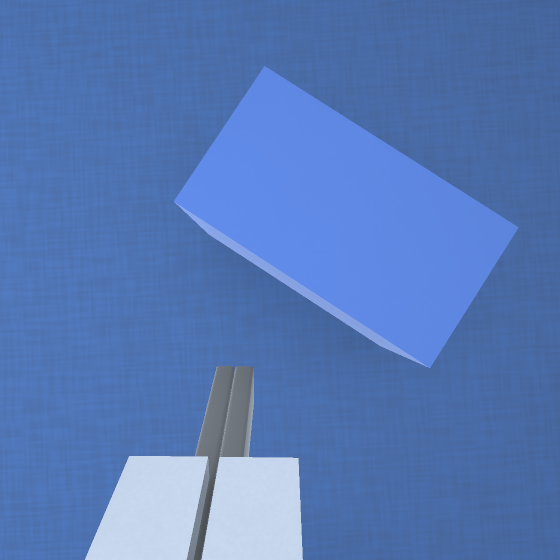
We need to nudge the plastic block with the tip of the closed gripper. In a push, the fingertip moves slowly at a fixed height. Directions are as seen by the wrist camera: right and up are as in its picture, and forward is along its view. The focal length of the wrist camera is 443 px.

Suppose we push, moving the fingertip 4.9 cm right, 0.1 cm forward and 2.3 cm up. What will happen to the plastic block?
It slides, and turns counterclockwise by about 20° (seen from above).

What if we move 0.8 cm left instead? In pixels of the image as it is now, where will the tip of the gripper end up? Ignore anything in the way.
(205, 383)
